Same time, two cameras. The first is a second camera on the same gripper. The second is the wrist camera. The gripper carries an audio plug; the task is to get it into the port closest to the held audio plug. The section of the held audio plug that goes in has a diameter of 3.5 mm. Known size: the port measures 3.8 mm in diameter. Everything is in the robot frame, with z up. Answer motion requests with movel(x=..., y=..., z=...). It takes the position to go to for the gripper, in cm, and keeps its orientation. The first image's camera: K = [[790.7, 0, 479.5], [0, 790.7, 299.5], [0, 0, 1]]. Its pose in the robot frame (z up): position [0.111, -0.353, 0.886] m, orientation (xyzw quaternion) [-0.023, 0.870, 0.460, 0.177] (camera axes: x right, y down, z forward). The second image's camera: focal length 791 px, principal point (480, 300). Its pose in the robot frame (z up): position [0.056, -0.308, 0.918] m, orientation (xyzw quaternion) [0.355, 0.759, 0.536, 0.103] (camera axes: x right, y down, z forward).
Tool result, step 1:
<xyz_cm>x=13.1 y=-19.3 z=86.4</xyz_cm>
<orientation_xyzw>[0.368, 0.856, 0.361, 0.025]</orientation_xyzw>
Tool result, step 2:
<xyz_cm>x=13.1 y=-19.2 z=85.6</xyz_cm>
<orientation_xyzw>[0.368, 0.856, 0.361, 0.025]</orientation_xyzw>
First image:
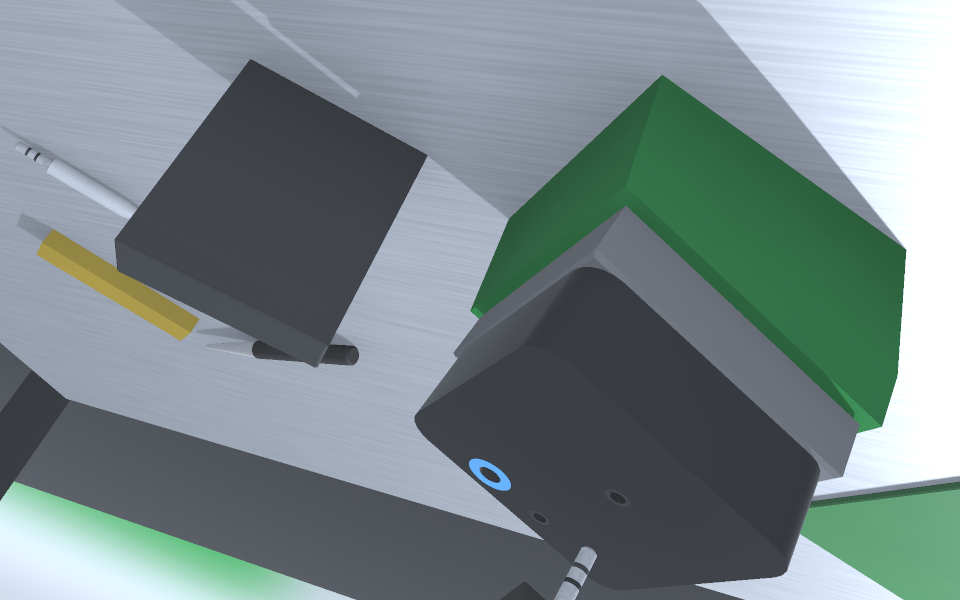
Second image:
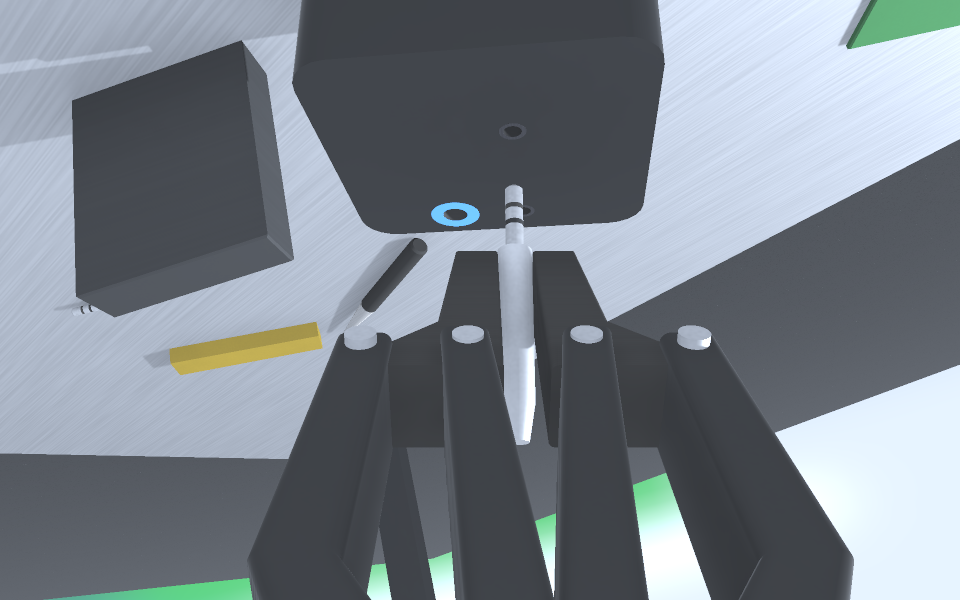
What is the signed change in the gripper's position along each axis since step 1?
x=0.0 y=0.1 z=-0.8
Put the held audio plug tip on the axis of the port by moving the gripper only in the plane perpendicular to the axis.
movel(x=13.1, y=-19.2, z=85.6)
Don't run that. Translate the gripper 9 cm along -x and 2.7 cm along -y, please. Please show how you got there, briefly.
Now at x=13.1 y=-19.2 z=85.6
Move by x=-9.0 y=-2.7 z=0.0
x: 13.1 - 9.0 = 4.1
y: -19.2 - 2.7 = -21.9
z: 85.6 + 0.0 = 85.6
Answer: movel(x=4.1, y=-21.9, z=85.6)
